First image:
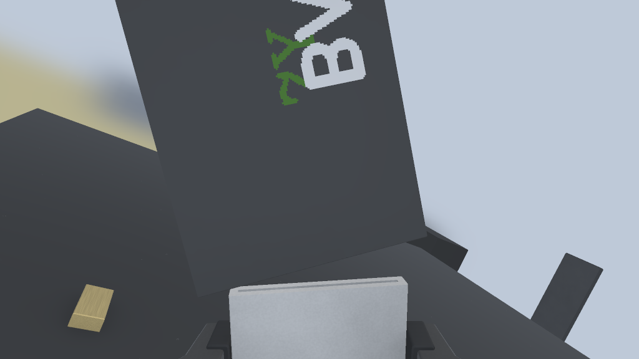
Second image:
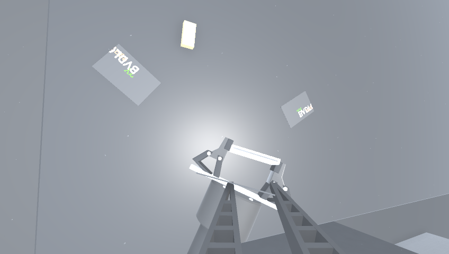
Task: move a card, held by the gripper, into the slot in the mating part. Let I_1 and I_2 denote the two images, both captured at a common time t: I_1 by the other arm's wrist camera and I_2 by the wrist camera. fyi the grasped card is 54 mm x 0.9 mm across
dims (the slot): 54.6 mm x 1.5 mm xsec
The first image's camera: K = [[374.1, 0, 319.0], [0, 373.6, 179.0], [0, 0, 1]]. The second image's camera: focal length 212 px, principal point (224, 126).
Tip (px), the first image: (317, 265)

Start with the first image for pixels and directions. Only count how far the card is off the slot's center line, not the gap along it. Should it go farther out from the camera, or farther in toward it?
Farther out from the camera, 37.8 mm.

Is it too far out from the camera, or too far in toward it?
Too far in toward the camera, 37.8 mm.
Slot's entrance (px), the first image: (319, 285)
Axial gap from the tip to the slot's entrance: 23.0 mm
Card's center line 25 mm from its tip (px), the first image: (292, 159)
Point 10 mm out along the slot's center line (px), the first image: (319, 257)

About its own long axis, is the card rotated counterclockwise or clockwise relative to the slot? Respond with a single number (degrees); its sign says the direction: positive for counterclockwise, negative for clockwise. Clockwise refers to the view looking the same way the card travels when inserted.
2
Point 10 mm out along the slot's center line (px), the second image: (256, 153)
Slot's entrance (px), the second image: (255, 154)

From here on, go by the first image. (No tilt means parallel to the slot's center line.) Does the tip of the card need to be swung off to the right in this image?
No.

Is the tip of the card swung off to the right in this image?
Yes.
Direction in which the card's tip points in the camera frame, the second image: [0.17, 0.29, 0.94]

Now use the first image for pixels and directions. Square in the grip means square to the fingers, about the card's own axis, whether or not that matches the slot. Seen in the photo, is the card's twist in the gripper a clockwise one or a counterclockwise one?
It's a clockwise twist.

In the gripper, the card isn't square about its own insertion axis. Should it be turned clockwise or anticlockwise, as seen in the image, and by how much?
anticlockwise, 15°
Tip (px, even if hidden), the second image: (244, 186)
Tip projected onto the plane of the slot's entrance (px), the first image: (317, 356)

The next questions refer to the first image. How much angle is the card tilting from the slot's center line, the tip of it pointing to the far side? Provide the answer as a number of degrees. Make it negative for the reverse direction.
-1
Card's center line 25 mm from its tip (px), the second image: (242, 185)
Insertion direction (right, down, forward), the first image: [0.01, 0.99, 0.17]
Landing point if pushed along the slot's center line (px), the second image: (242, 184)

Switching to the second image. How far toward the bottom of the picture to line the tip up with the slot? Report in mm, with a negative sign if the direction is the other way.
-34.3
